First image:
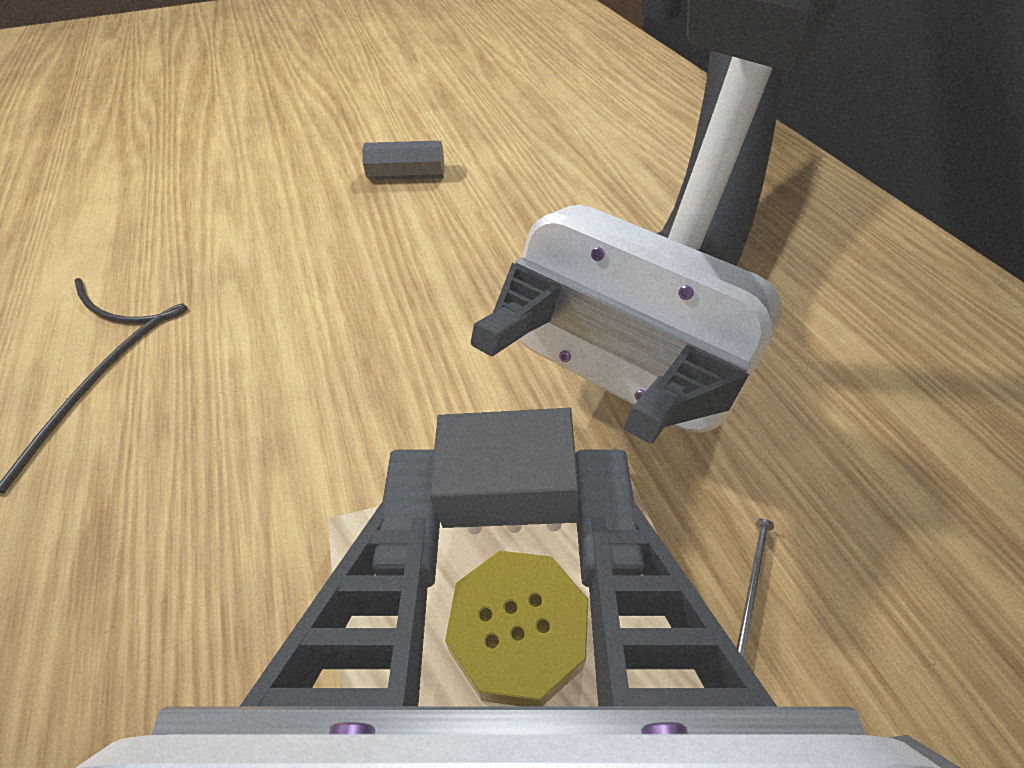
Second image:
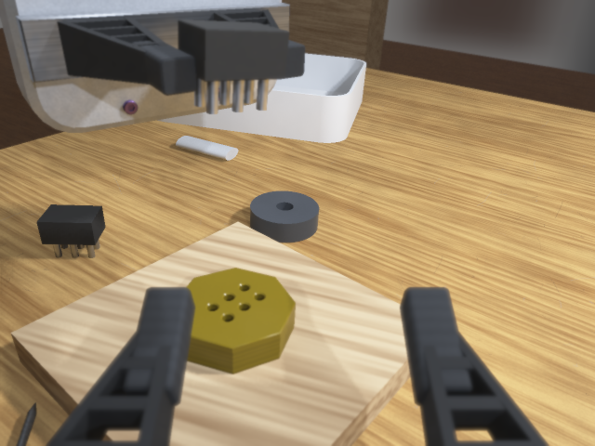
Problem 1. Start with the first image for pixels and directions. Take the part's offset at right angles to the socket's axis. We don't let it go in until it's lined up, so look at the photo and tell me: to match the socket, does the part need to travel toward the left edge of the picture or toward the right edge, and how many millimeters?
Toward the left edge, 0.8 mm
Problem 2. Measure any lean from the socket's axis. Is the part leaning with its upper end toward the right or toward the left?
Its upper end is leaning toward the left.
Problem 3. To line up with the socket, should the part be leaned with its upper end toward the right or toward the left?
Its upper end should be leaned toward the right.
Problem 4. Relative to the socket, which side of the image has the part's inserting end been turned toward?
Right
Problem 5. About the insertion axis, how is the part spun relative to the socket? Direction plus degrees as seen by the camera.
CW 15°
